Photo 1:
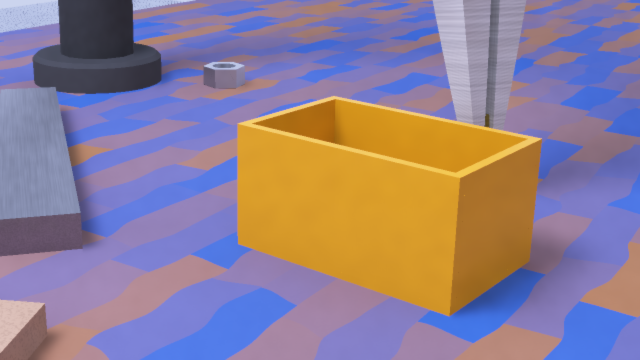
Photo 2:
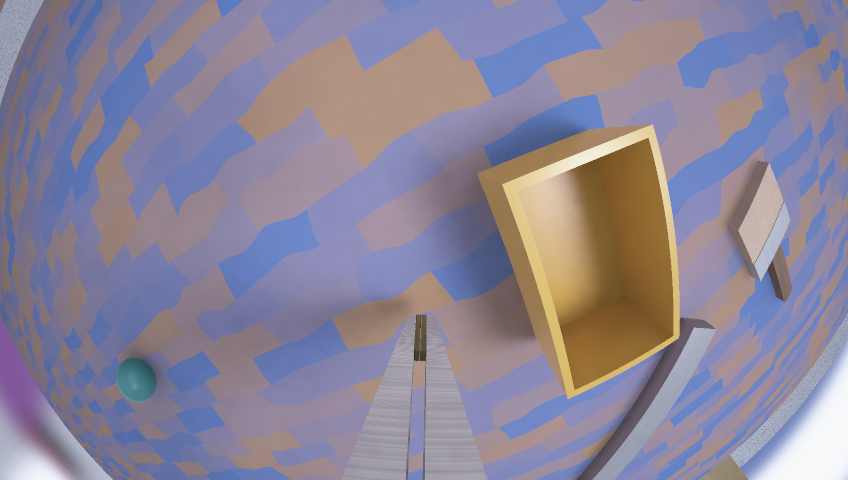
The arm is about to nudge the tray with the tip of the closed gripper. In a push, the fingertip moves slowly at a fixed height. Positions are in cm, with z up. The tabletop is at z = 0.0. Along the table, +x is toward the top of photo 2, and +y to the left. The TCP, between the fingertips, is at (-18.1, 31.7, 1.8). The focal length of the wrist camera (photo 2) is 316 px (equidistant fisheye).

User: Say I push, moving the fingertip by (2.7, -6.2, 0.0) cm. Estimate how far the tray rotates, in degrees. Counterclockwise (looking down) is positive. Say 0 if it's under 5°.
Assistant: 0

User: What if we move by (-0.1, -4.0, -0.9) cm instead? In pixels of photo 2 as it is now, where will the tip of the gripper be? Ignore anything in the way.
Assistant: (499, 311)

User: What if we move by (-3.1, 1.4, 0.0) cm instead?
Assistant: (395, 368)
